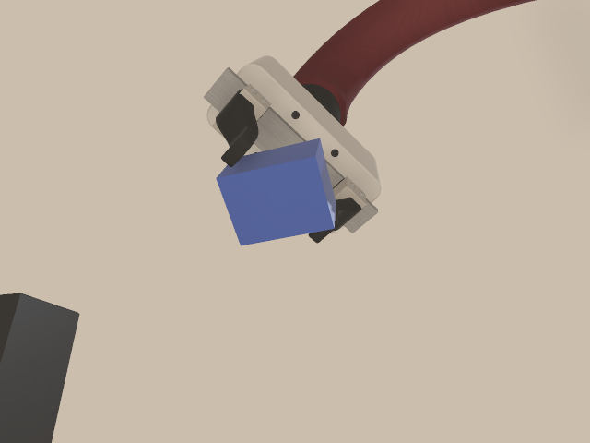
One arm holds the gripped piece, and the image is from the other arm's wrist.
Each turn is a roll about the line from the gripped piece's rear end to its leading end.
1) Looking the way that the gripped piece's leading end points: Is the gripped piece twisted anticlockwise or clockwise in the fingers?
Anticlockwise
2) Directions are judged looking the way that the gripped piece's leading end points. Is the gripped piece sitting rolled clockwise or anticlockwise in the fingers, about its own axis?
Anticlockwise
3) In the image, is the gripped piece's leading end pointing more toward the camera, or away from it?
Toward
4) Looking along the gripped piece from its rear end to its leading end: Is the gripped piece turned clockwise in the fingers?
No
